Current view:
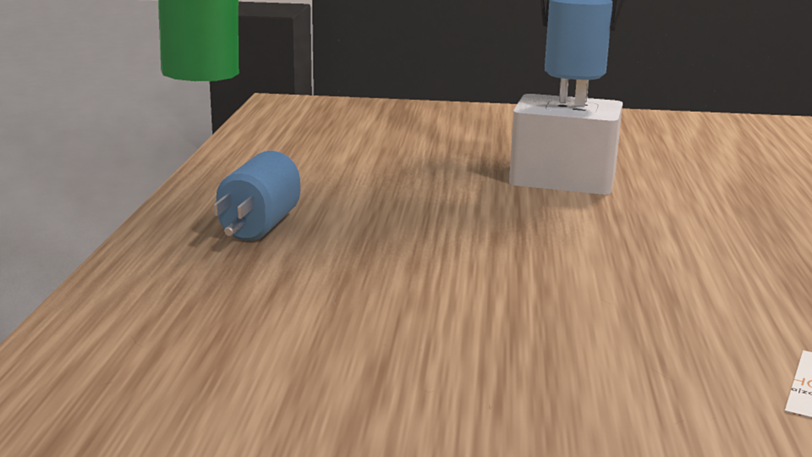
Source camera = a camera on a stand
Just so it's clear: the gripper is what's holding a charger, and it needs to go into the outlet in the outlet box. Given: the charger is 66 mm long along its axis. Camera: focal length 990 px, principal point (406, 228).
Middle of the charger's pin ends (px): (572, 103)
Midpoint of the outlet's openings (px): (572, 106)
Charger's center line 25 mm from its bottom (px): (575, 63)
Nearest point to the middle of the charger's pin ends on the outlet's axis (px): (572, 103)
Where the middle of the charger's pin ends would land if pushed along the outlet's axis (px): (572, 106)

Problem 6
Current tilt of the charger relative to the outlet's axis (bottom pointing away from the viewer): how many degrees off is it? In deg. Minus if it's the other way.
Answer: -0.1

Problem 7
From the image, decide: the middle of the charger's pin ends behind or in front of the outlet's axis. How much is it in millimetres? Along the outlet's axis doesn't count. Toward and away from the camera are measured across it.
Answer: Unclear from this view: somewhere between 9 mm in front and 2 mm behind. A closer look or another angle would help.

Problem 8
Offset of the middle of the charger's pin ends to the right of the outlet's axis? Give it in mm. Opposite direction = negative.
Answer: 0
